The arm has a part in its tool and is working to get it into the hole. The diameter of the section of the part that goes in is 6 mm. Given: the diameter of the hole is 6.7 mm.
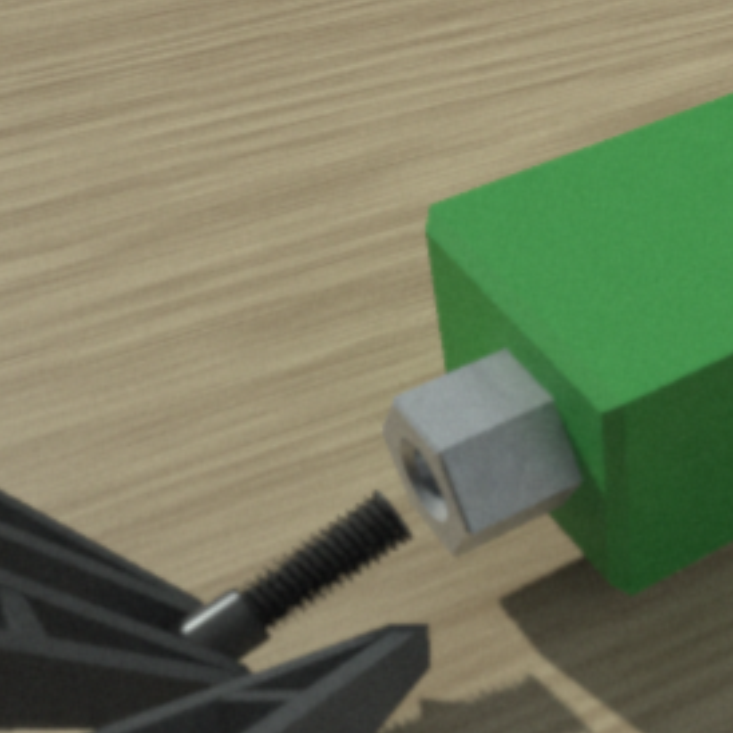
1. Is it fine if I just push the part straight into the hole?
Not yet. Swing the part's rear end 9.5 degrees toward the top of the picture and 7.1 degrees to the near side, pivoting on its tip. Shift the part 2 mm toward the top of the picture. Then slide it straight in.
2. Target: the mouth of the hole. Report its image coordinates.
(422, 480)
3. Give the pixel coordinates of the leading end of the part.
(395, 514)
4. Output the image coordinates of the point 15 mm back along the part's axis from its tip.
(252, 612)
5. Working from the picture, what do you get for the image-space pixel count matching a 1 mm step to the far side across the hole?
2.9
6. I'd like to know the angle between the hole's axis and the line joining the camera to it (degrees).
74.8 degrees
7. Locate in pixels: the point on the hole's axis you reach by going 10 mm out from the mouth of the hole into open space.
(322, 527)
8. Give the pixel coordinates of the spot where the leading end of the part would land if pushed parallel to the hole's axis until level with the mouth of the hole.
(432, 497)
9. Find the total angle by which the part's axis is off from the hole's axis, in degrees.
11.9 degrees
